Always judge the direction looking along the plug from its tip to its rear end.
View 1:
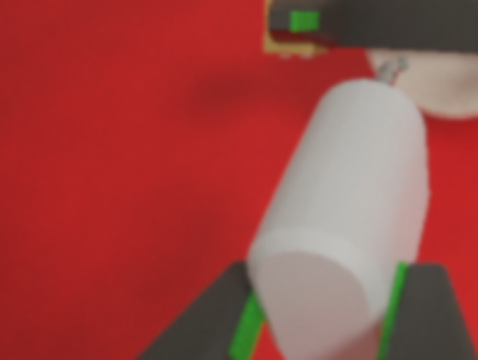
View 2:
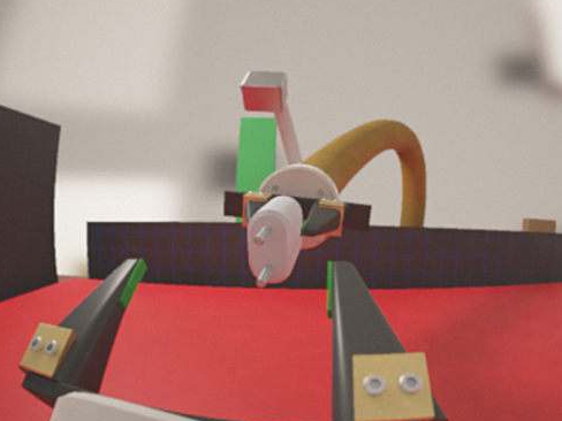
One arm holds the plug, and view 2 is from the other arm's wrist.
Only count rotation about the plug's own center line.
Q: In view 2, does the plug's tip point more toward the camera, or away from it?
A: Toward
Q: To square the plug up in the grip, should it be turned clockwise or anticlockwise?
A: Clockwise
